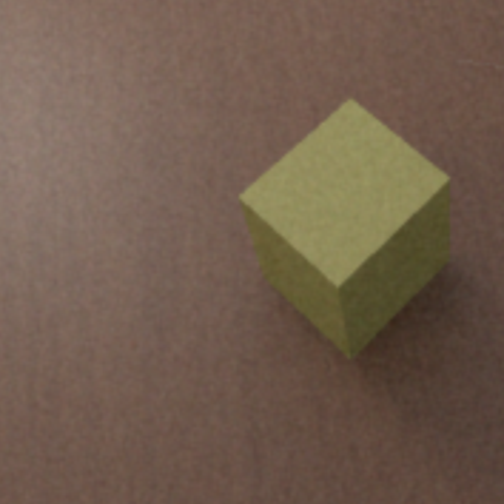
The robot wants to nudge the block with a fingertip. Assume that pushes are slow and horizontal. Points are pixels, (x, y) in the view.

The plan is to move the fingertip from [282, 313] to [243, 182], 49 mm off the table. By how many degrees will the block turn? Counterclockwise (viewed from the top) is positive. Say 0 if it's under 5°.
-22
